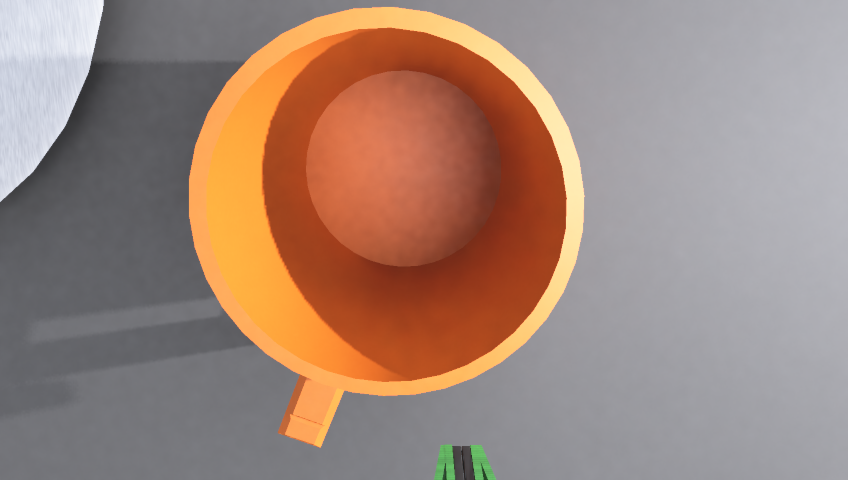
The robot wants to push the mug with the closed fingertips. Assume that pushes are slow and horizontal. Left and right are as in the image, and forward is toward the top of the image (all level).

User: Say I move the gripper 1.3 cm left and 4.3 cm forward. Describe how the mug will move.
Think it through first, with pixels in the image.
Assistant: The push goes from [460, 459] to [406, 301].
In the image, it goes mostly up.
The center of mass is at [392, 204]. Projected to the push's height, it's at [379, 237].
The push's line passes through the center of mass.
Pushing up, through the center of mass, slides it with almost no turn.
Answer: It slides along with almost no turn.

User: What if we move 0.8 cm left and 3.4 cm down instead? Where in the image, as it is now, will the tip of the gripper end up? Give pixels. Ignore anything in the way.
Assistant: [429, 385]

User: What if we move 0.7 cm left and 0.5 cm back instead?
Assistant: [433, 477]
